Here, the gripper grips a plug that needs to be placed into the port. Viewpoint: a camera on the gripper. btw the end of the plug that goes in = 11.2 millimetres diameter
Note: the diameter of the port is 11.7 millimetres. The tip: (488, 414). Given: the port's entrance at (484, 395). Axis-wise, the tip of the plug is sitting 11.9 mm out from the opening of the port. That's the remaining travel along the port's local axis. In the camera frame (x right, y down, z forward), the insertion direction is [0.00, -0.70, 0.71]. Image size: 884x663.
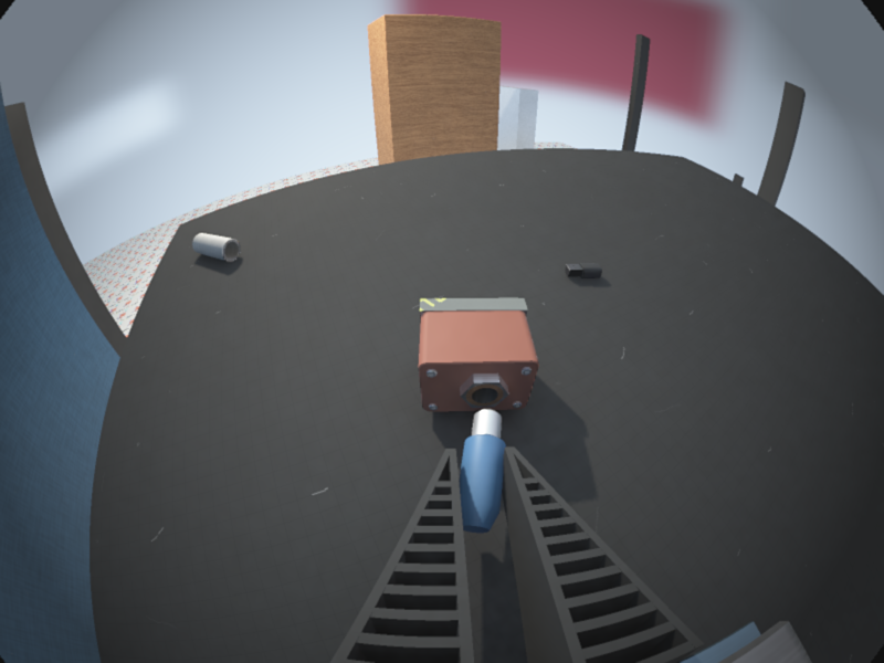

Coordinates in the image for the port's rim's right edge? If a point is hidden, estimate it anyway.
(498, 394)
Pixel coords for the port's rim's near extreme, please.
(483, 387)
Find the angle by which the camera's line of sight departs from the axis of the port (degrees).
55°
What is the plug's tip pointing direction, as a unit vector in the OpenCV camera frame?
[0.17, -0.69, 0.70]
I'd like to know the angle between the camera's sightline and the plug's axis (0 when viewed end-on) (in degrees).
57°
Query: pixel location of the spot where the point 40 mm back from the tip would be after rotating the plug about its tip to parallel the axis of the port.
(497, 509)
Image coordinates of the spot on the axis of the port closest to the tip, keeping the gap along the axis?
(487, 418)
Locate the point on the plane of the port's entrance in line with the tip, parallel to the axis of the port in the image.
(485, 391)
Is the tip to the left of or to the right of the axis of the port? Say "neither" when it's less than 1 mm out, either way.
neither
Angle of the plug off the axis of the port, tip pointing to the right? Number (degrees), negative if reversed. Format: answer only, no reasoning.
10
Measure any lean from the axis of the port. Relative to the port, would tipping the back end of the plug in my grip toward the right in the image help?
Yes
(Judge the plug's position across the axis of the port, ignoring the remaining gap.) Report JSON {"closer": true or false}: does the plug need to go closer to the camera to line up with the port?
{"closer": false}
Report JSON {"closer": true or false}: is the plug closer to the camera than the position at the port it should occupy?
{"closer": true}
